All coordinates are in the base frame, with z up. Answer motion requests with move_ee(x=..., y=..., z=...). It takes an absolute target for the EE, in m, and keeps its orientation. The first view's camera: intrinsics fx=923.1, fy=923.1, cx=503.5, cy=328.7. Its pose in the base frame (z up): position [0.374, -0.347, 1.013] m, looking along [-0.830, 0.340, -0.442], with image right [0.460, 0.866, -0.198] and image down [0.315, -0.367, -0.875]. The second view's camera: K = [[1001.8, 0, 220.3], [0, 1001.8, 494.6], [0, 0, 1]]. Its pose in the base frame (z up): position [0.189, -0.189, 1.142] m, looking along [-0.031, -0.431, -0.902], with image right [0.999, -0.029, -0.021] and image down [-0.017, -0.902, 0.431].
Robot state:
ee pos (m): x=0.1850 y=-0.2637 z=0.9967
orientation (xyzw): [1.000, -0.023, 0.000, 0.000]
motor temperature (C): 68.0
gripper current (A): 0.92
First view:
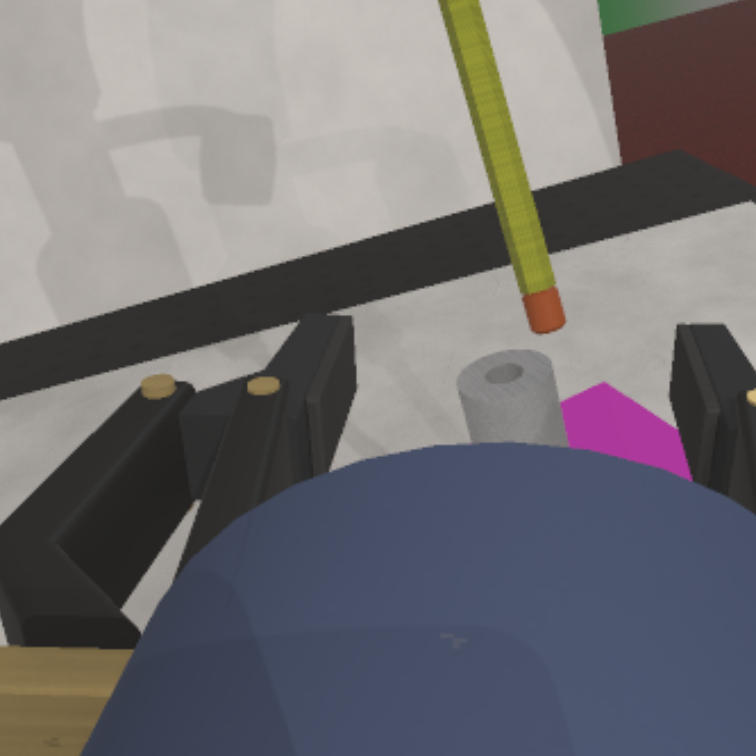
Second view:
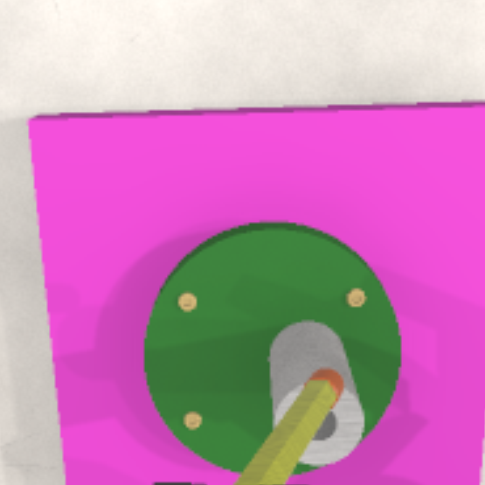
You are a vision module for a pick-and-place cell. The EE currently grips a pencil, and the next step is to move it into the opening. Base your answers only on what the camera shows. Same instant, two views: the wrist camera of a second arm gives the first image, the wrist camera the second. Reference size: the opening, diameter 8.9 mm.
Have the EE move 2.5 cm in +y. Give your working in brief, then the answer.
Now at x=0.1850 y=-0.2637 z=0.9967
Move by x=0.0000 y=0.0250 z=0.0000
x: 0.1850 + 0.0000 = 0.1850
y: -0.2637 + 0.0250 = -0.2387
z: 0.9967 + 0.0000 = 0.9967
Final answer: move_ee(x=0.1850, y=-0.2387, z=0.9967)

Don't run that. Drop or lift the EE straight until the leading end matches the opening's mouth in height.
move_ee(x=0.1850, y=-0.2637, z=0.9903)
